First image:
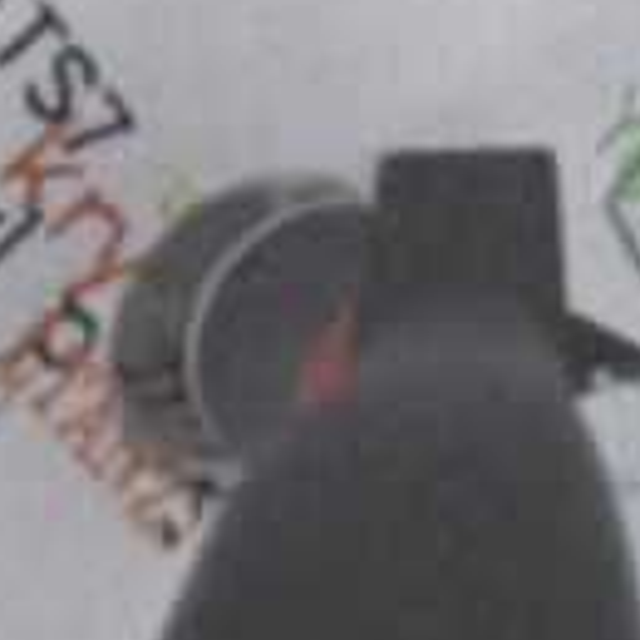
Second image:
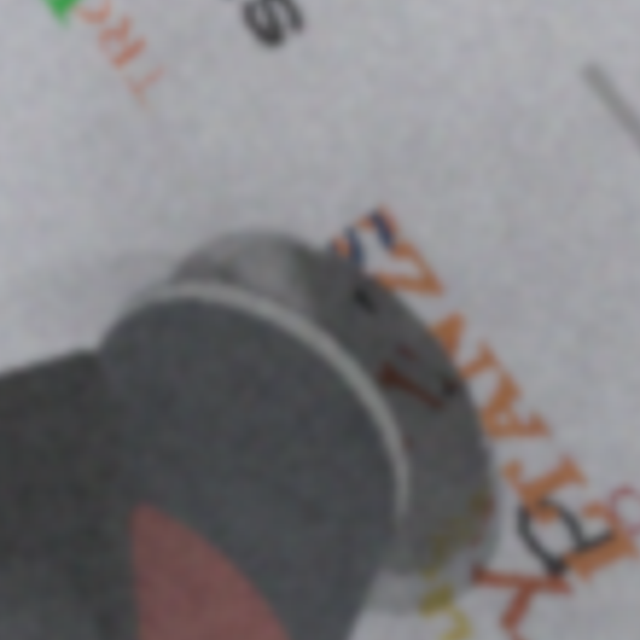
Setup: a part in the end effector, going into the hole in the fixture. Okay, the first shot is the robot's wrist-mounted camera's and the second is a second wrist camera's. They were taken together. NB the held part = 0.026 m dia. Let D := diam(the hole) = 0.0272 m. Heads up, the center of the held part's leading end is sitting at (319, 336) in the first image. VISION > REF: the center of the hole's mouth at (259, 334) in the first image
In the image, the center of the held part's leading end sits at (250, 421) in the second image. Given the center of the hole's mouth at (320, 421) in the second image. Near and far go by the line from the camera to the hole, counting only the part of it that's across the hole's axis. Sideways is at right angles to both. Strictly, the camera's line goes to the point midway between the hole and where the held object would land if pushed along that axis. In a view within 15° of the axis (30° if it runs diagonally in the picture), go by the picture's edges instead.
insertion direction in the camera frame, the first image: [-0.64, -0.27, 0.72]
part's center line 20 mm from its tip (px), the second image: (150, 615)
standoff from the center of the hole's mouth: 0.25 cm
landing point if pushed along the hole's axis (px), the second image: (267, 403)
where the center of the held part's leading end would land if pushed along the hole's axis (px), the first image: (304, 326)

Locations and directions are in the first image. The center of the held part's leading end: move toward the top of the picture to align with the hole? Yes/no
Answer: no

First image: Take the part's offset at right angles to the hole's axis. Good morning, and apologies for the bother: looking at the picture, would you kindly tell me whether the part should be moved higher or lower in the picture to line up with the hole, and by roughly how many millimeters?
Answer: Lower, by 2.9 mm

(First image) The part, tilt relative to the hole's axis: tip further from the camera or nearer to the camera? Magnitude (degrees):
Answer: further, 12°

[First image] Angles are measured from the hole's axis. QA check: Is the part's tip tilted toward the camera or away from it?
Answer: The tip is tilted 12° away from the camera.

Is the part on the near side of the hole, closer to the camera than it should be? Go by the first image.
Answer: No

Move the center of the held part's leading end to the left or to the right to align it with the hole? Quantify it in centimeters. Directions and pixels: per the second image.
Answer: right, 0.37 cm
